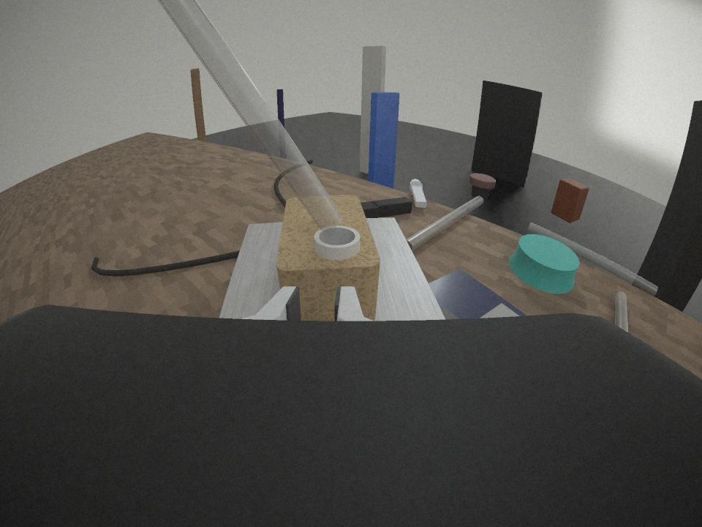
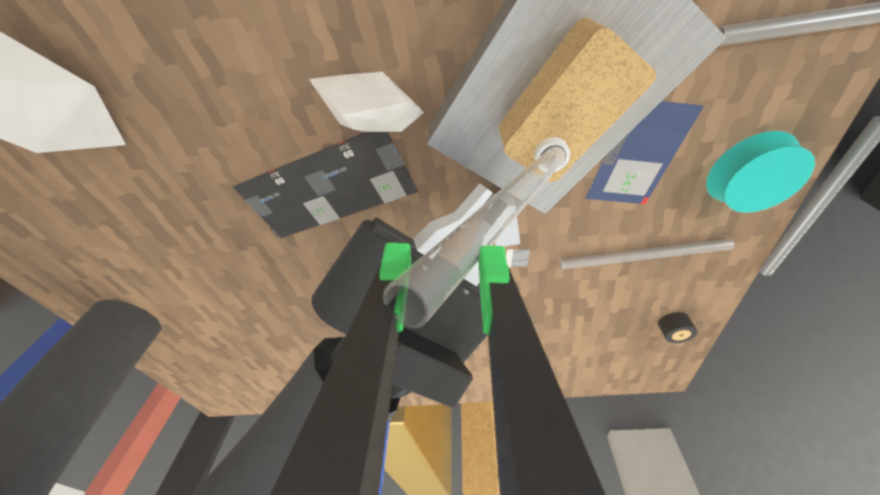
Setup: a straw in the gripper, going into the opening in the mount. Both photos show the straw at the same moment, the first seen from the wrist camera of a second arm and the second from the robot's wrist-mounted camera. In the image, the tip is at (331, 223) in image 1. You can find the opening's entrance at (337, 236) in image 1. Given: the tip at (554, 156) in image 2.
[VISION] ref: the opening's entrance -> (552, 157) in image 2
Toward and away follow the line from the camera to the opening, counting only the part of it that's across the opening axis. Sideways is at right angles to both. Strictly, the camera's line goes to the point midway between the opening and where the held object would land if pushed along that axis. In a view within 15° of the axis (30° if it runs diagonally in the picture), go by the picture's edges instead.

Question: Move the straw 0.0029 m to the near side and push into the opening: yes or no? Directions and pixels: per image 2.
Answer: No. That move goes the wrong way. Tilt the straw's back end 14.0° right and 26.2° to the far side, pivoting on its tip. Shift the straw 0.0029 m to the far side. Then guide it straight in.
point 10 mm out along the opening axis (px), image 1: (336, 214)
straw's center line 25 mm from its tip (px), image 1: (299, 175)
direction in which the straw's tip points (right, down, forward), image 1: [0.47, 0.66, 0.58]
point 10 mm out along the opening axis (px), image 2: (556, 165)
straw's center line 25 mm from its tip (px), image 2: (545, 166)
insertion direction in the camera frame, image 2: [0.03, -0.67, 0.75]
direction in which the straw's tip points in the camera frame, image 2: [0.46, -0.40, 0.79]
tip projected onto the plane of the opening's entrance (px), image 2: (552, 152)
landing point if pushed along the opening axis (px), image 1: (331, 233)
